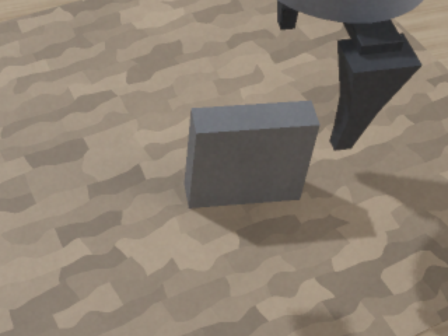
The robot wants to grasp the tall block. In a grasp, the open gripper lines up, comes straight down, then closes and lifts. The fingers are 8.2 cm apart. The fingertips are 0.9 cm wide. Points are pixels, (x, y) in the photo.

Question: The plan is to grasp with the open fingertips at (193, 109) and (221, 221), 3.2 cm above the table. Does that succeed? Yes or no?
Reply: Yes
